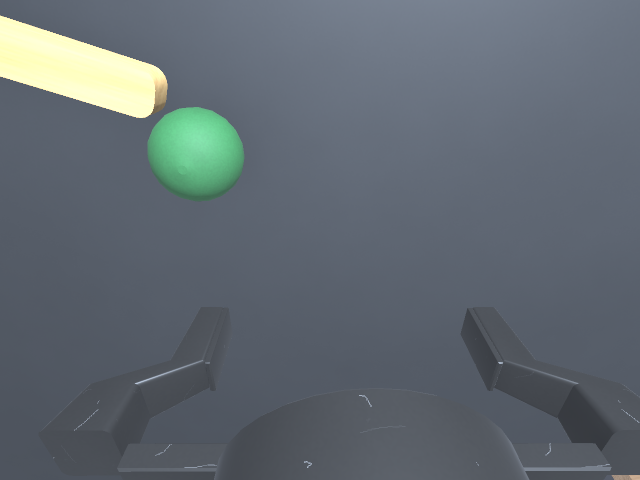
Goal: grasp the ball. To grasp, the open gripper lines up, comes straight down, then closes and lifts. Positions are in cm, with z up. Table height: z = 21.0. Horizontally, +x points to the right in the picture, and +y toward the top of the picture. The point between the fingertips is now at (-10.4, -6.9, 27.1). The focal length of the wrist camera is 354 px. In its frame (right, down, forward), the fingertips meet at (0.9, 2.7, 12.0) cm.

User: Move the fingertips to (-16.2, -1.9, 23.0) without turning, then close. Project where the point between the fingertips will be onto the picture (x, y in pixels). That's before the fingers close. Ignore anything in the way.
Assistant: (188, 141)

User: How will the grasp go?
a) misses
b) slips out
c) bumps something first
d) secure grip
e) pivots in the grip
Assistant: d

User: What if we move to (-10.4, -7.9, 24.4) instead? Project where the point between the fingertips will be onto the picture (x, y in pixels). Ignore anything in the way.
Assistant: (341, 295)

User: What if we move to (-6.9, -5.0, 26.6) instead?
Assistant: (456, 266)
